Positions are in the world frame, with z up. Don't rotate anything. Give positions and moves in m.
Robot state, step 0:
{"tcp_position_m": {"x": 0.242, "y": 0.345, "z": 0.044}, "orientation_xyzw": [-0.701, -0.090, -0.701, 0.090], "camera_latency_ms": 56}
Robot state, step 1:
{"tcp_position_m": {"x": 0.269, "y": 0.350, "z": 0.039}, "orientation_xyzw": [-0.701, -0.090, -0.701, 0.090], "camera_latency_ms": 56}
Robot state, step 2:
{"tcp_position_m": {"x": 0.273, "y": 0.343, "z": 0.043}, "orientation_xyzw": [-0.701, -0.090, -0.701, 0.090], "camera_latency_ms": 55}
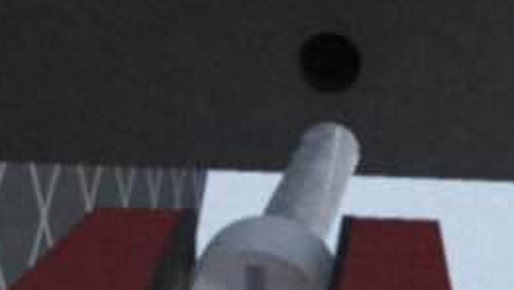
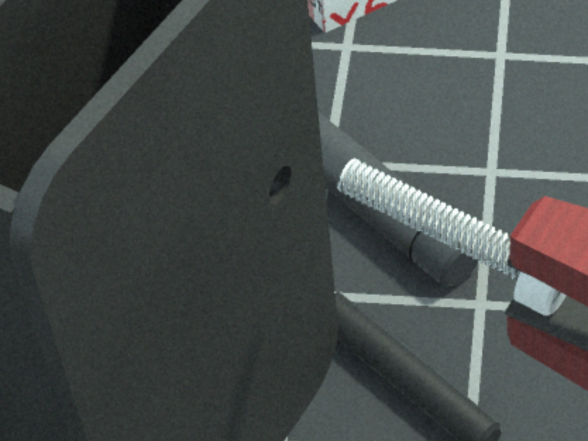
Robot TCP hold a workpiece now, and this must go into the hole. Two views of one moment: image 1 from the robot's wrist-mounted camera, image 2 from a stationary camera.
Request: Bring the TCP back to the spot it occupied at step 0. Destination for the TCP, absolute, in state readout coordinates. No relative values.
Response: {"x": 0.242, "y": 0.345, "z": 0.044}

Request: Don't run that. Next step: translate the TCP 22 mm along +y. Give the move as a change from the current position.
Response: {"x": 0.000, "y": 0.022, "z": 0.000}
